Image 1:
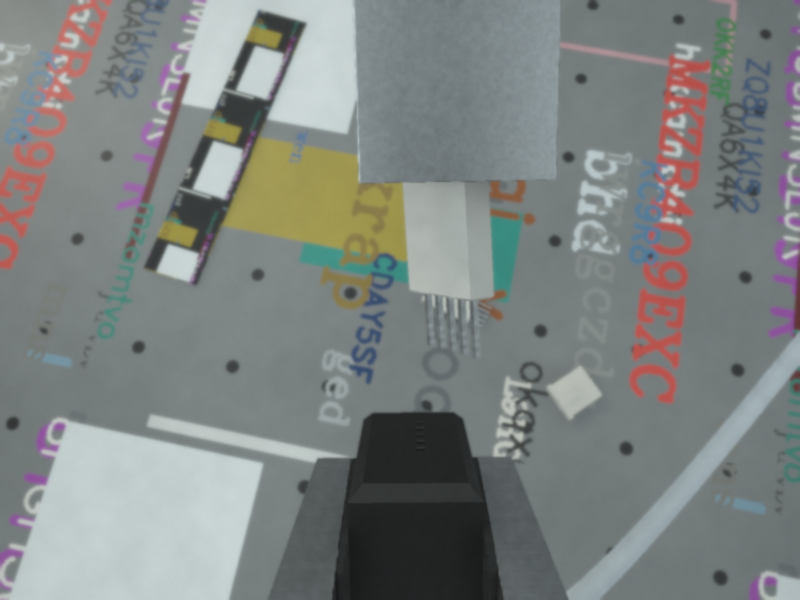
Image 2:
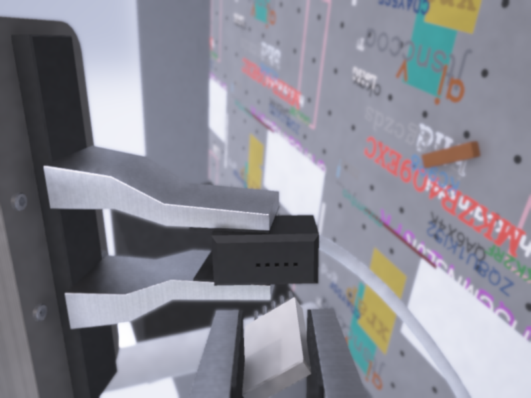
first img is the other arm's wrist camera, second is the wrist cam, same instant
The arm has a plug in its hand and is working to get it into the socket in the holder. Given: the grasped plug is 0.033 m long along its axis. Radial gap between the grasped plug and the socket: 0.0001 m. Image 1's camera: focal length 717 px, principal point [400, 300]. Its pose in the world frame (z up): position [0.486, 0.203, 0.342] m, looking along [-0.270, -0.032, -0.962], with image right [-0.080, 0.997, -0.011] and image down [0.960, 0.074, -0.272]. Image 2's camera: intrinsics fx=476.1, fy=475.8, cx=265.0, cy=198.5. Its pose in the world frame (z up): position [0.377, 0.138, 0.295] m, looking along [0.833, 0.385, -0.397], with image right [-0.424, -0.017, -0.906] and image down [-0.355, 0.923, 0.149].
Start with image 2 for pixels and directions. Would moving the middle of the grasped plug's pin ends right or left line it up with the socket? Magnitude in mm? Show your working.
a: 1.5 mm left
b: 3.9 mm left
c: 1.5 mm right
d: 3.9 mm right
Tip at [273, 301], socket at [276, 265]
Gap along the axis ≈ 11.9 mm
Pushed straight in, it lands at [272, 279]
Its miss has a component of 5.4 px left
Scale that way ≈ 3.68 px/mm
Offset = 5.4 / 3.68 = 1.5 mm
=> c
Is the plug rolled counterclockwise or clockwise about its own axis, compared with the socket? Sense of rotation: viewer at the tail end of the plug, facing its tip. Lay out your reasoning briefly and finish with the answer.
Across its tip, its midline runs from [254, 312] to [291, 291]
Matched to the socket, that would run from [251, 302] to [295, 301]
So it's rolled about 32° counterclockwise
=> counterclockwise
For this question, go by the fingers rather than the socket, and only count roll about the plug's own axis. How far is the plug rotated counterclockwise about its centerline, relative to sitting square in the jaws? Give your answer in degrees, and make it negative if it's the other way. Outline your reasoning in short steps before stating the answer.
Across its tip, its midline runs from [254, 312] to [291, 291]
Square in the fingers, that would run from [251, 302] to [295, 301]
So it's rolled about 32° counterclockwise
=> 32
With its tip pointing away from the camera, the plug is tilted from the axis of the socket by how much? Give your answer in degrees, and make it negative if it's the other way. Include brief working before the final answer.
If it were straight, the plug would be seen about 30° from end-on
It's seen about 27° from end-on
Its tail end leans 30 - 27 = 3° towards the camera, so its tip points away from the camera
=> 3
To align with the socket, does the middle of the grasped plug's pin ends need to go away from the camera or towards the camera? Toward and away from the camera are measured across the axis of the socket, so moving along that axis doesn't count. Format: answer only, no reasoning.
towards
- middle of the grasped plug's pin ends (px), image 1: [452, 350]
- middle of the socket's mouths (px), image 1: [419, 434]
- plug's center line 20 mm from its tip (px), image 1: [444, 196]
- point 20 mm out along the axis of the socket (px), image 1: [418, 287]
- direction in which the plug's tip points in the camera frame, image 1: [0.07, 0.99, 0.16]
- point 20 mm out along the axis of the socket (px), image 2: [279, 303]
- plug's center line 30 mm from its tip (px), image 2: [276, 376]
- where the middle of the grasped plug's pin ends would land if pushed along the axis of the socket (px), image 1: [452, 438]
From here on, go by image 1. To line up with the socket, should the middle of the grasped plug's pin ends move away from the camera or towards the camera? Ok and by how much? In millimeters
away, 1.1 mm
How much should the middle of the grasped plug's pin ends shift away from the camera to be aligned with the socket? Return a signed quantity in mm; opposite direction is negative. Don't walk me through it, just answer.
1.1
